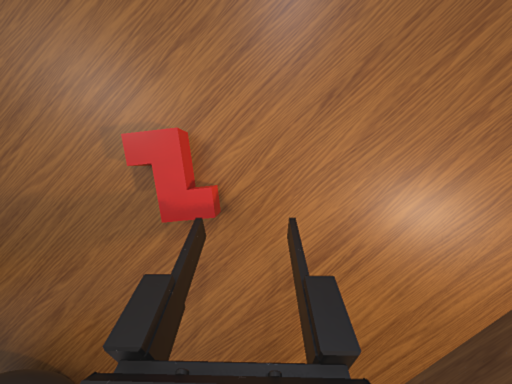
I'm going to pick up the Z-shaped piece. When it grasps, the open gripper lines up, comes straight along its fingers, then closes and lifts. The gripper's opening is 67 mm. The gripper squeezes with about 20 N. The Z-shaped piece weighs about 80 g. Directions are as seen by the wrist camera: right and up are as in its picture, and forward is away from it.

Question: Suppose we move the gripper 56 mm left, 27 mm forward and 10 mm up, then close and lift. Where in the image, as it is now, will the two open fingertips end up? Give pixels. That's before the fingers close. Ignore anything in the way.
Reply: [153, 210] and [223, 210]

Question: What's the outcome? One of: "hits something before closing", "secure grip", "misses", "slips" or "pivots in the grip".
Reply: secure grip

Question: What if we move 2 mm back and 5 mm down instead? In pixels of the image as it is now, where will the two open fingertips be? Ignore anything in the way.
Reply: [204, 232] and [288, 233]

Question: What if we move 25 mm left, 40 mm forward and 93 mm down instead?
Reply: [190, 310] and [256, 311]

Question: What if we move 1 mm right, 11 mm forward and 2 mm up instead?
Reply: [210, 221] and [287, 221]

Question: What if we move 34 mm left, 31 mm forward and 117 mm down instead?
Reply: [178, 340] and [247, 341]

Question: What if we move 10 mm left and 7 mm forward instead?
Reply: [195, 224] and [274, 224]

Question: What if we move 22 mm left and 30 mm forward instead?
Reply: [190, 221] and [259, 221]

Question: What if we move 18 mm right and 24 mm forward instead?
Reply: [231, 221] and [303, 221]
